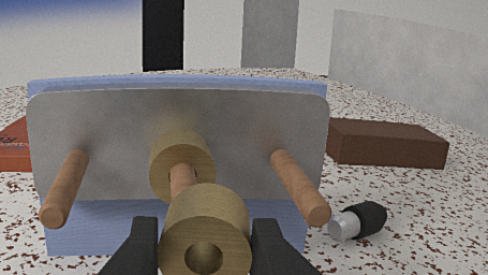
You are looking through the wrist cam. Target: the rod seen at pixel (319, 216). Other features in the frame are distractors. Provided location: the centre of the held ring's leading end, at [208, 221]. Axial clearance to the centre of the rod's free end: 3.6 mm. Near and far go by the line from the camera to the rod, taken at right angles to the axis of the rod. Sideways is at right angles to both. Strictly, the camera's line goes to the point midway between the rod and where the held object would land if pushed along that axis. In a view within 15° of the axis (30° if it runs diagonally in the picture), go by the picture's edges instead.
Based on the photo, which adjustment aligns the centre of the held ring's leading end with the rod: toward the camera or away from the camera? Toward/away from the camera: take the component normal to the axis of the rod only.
away

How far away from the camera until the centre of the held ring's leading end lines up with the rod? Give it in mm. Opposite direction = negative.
15.1

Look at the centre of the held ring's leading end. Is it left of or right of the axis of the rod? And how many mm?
29.0 mm left

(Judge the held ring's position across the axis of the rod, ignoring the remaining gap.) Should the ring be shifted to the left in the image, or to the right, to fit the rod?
It should be shifted to the right.

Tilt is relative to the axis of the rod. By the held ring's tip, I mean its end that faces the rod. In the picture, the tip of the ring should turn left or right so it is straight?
left
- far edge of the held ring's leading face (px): [224, 253]
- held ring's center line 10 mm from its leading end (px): [206, 239]
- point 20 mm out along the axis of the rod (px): [342, 251]
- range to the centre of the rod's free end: 13.6 cm
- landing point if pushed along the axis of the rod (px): [206, 215]
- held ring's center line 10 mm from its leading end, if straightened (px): [211, 239]
